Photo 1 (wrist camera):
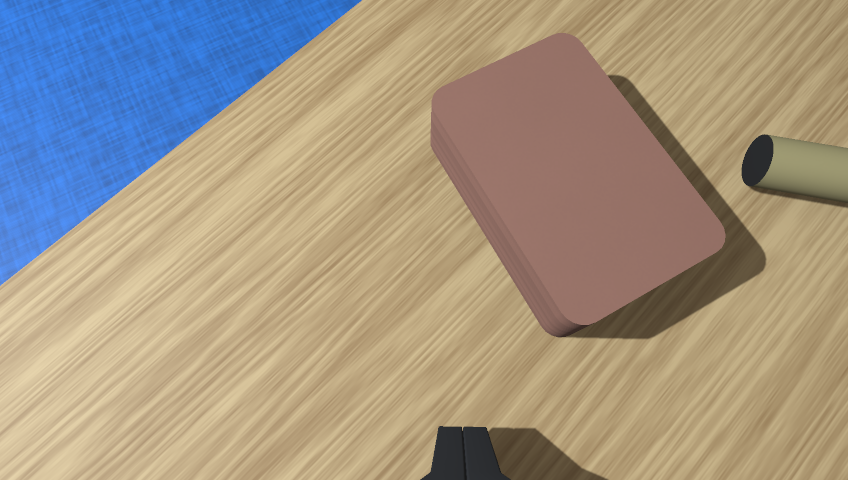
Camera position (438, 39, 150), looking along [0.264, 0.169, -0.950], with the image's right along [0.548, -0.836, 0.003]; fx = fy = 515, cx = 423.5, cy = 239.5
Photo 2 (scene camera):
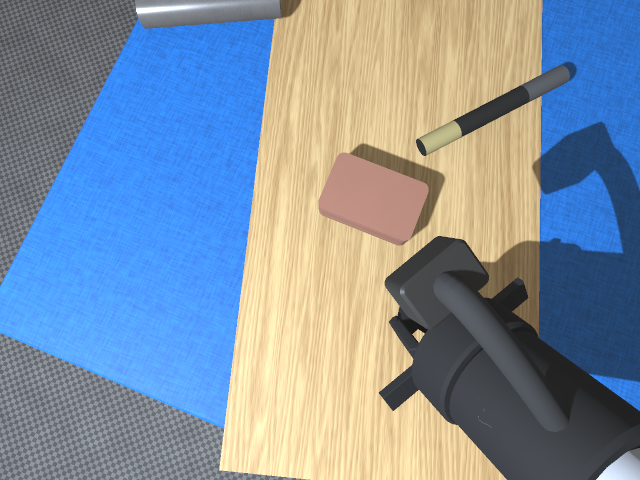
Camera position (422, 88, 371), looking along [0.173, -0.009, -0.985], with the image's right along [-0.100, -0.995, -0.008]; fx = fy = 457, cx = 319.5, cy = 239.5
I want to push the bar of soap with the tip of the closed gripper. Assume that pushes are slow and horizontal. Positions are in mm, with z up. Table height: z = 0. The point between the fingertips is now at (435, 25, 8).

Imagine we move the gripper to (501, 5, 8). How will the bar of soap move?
It slides, and turns counterclockwise by about 25° (seen from above).
